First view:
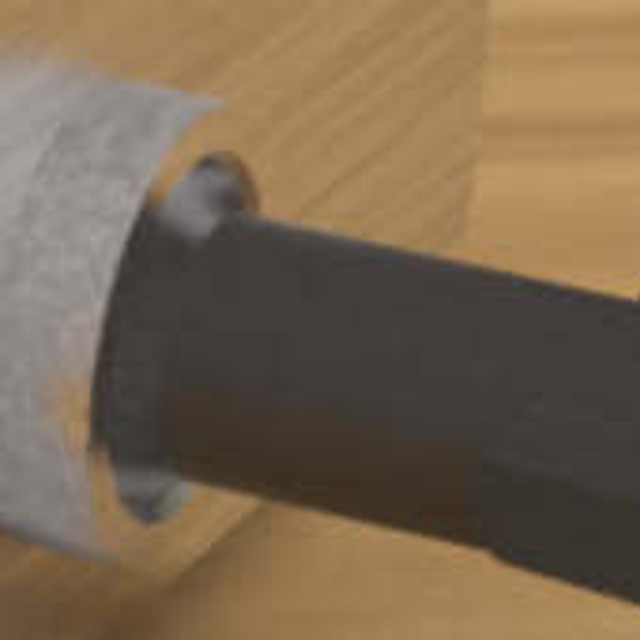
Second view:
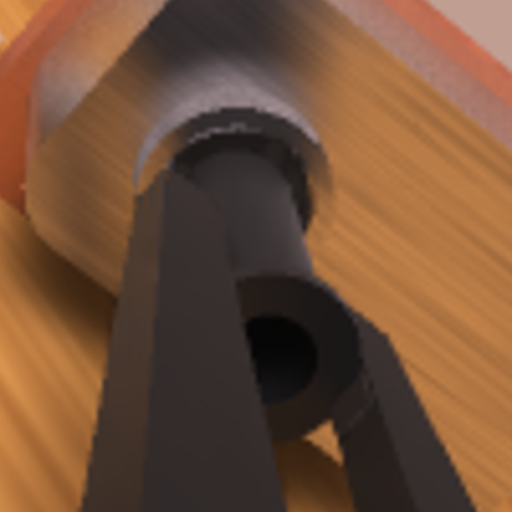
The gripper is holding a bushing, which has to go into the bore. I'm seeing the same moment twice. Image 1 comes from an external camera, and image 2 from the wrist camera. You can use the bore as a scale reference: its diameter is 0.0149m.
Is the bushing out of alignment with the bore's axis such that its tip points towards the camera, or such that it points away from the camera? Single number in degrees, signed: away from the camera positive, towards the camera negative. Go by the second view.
0
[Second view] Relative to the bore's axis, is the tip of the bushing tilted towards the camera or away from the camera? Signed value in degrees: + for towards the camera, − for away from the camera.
0
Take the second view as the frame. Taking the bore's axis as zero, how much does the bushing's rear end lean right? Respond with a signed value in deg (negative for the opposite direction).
0
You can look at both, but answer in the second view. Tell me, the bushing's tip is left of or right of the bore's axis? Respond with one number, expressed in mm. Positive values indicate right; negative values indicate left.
0
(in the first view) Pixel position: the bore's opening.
[187, 338]
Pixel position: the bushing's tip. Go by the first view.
[213, 347]
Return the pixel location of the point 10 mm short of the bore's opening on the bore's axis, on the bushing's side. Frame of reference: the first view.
[407, 389]
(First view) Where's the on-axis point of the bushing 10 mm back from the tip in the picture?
[434, 398]
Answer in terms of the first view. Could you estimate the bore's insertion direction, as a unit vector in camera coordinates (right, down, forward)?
[-0.91, -0.25, 0.33]
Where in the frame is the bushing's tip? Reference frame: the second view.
[234, 204]
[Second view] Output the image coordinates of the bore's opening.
[235, 201]
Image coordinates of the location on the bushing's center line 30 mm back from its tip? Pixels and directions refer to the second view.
[264, 343]
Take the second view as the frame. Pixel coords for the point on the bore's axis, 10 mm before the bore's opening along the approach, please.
[244, 242]
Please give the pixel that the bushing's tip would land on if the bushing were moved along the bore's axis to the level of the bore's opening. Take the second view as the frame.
[232, 199]
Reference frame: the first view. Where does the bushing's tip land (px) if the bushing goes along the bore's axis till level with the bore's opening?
[184, 340]
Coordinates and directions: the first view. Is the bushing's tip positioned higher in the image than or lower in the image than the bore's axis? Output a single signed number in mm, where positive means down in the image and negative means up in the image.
0
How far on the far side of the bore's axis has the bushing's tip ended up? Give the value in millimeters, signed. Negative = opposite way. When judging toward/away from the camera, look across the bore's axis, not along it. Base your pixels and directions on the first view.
0
